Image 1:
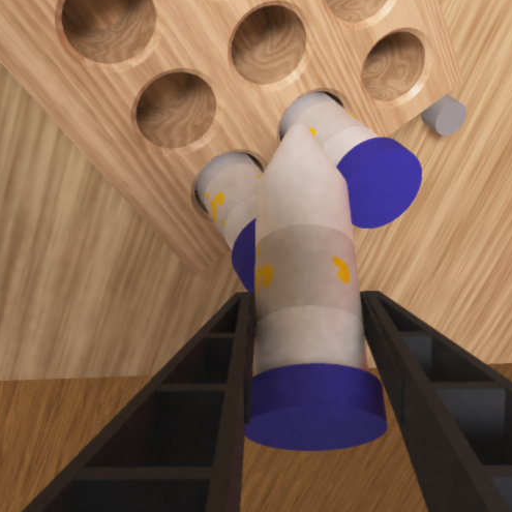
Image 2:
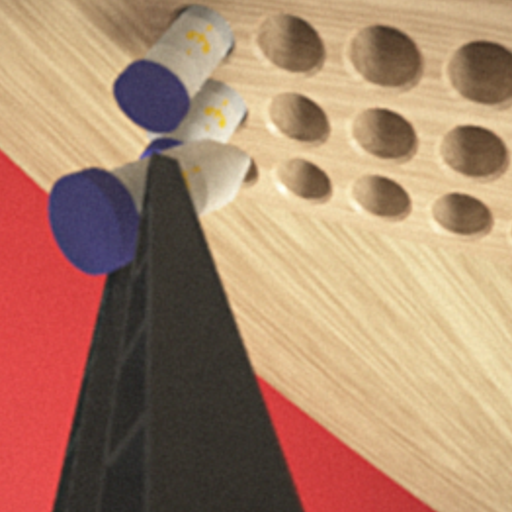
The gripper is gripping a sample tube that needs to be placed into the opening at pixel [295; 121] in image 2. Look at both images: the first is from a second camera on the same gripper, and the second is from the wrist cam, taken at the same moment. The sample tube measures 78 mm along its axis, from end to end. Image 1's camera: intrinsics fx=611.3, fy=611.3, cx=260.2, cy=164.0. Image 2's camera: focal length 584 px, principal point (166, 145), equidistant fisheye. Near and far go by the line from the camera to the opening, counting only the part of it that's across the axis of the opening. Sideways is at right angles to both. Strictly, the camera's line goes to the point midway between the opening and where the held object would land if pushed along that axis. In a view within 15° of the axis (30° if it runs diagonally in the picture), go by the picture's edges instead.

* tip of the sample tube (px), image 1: (298, 131)
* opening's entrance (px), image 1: (272, 48)
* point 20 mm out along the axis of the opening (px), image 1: (299, 70)
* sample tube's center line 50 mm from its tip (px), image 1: (307, 297)
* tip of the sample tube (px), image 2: (243, 158)
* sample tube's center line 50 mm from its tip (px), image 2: (152, 196)
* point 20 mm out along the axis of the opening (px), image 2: (277, 154)
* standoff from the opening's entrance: 36.9 mm
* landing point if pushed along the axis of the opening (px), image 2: (281, 95)
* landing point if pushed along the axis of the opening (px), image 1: (247, 82)
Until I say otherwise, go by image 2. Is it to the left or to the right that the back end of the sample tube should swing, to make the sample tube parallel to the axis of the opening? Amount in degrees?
right, 19 deg
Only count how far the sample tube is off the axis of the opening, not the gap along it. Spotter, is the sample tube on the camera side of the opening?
Yes
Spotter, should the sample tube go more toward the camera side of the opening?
No
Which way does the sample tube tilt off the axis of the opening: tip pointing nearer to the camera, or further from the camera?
further
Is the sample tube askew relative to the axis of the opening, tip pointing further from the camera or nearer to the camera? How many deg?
further, 23 deg
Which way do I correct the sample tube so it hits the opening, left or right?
right
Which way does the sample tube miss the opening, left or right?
left
